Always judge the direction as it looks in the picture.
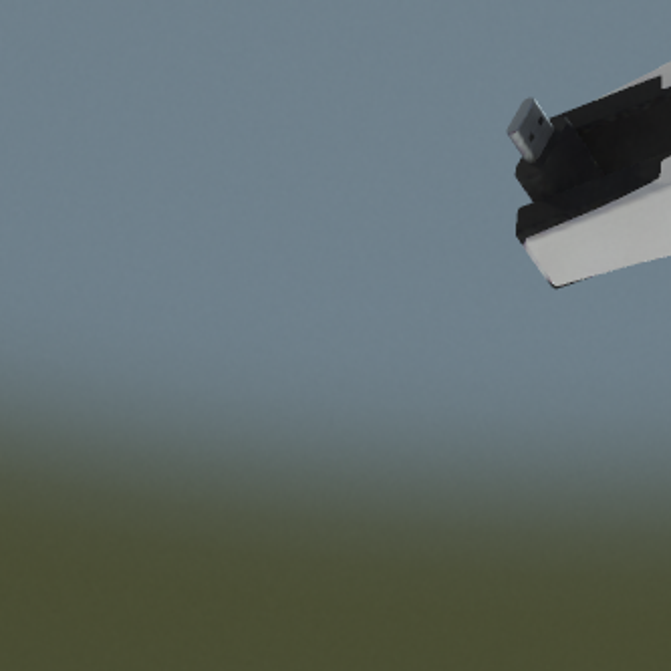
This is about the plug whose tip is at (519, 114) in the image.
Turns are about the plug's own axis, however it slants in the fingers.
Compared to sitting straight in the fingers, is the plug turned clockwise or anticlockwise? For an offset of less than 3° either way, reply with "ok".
Clockwise

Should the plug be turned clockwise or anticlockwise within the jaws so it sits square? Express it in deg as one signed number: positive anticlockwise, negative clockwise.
23
